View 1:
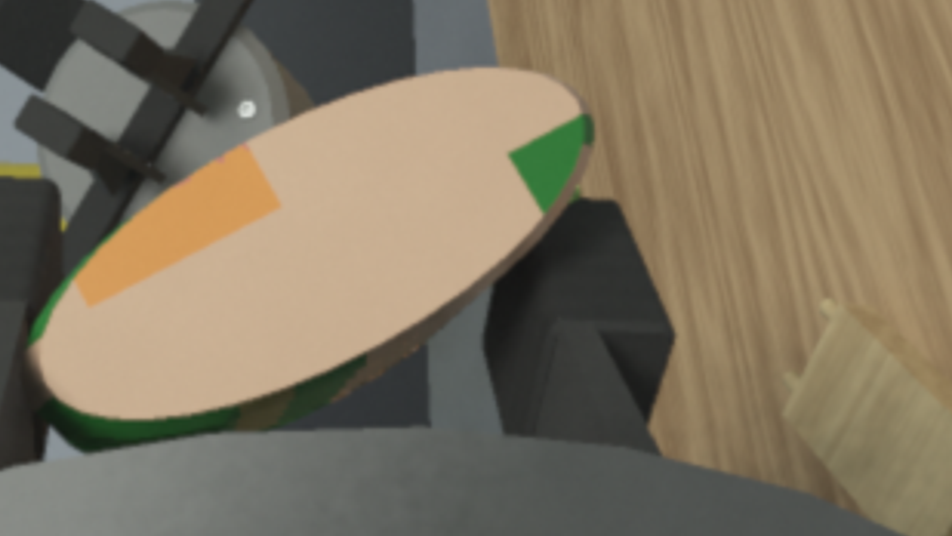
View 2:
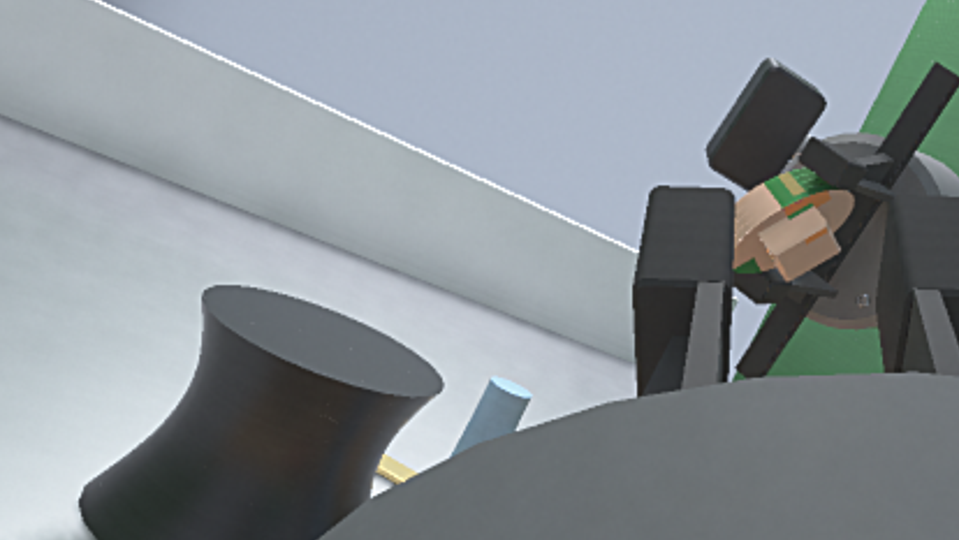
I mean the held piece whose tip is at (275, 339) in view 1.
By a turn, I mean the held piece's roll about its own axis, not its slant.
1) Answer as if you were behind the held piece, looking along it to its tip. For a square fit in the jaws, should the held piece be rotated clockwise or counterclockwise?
Clockwise
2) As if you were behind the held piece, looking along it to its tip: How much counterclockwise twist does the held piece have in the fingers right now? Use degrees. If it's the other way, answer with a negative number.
30
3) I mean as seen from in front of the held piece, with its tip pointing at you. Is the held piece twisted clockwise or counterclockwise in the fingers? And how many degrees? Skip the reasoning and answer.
30° clockwise
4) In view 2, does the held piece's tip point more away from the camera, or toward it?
Toward
